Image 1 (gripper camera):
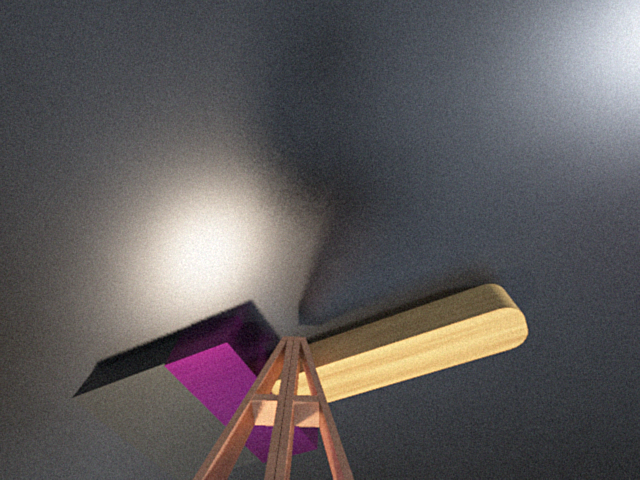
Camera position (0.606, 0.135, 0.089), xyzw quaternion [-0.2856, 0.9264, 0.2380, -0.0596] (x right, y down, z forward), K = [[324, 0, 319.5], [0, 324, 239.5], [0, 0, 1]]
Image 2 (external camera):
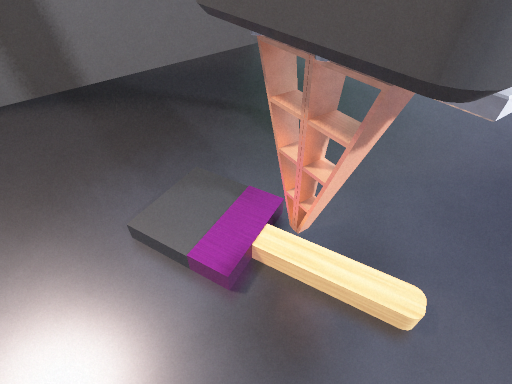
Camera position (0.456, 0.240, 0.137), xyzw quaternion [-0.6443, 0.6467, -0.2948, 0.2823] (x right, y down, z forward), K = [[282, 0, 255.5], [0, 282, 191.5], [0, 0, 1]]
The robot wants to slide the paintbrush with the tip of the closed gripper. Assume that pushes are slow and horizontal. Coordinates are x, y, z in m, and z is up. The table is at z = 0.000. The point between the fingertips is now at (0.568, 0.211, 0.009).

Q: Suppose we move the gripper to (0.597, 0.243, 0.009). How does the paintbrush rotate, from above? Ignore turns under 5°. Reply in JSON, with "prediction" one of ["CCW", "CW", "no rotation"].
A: {"prediction": "CCW"}
